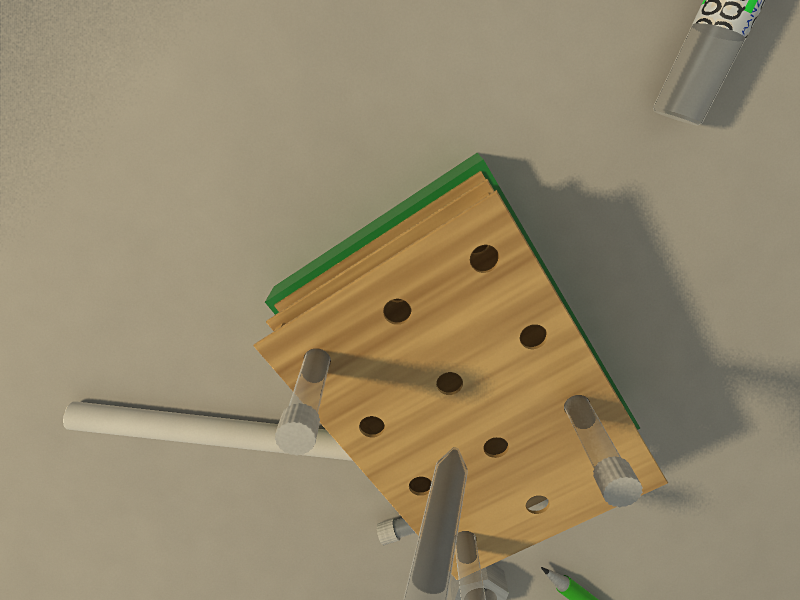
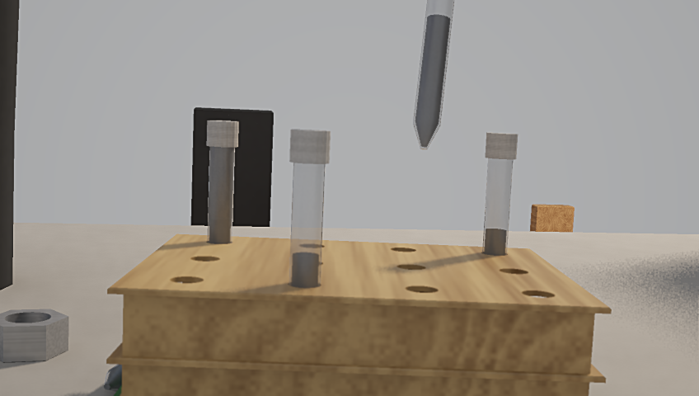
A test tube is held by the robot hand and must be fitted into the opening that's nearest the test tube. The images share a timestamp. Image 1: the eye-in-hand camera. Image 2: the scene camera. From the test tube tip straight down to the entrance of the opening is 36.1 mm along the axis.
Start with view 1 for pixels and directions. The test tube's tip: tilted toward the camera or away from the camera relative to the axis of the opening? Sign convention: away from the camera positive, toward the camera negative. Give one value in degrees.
-1
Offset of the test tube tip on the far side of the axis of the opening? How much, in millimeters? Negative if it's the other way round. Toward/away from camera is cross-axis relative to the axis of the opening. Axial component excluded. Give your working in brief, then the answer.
View 1: tip at x=455, y=450, opening at x=449, y=383
View 2: tip at x=423, y=149, opening at x=411, y=267
Let g be the gap along the axis, d the offset away from view 1's camera, and s the offset to the right in view 1
s ≈ -1.4 mm
In view 1 it looks 17.9 mm out along the axis: 0.53 g + 0.85 d + 0.01 s = 17.9
In view 2 it looks 35.7 mm out along the axis: 0.98 g + 0.06 d - 0.18 s = 35.7
Solving: g = 36.3 mm, d = -1.5 mm
So: -1.5
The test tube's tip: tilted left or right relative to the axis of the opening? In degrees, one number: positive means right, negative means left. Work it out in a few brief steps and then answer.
Tip at x=455, y=450
30 mm back along its center line: x=437, y=539
If it were straight, that would be at x=468, y=536
The difference has a component of 31.1 px left
At about 4.5 px/mm, that's 31.1 / 4.5 = 6.9 mm
Its tail end leans asin(6.9 / 30) = 13° that way, so its tip points right
So: 13
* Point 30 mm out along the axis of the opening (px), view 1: x=458, y=439
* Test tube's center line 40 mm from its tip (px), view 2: x=438, y=21
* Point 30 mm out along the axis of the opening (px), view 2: x=416, y=169
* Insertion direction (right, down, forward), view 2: [-0.04, 0.99, 0.11]
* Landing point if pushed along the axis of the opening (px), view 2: x=417, y=266
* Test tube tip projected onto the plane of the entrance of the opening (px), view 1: x=444, y=380
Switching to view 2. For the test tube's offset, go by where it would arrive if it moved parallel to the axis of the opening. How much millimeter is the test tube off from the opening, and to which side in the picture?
1.8 mm to the right
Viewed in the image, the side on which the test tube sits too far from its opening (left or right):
Right
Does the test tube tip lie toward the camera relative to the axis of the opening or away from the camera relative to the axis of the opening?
Away
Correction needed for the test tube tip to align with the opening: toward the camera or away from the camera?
Toward
